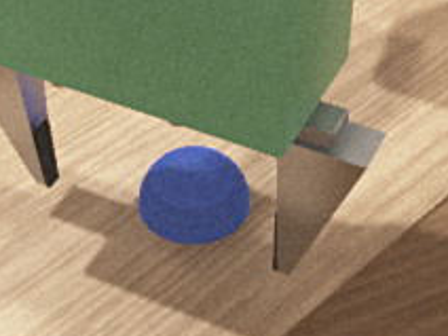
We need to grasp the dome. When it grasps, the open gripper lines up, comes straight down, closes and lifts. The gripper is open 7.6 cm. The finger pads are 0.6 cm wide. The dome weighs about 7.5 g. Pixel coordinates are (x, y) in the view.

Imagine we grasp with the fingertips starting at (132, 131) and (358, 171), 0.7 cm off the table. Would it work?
No
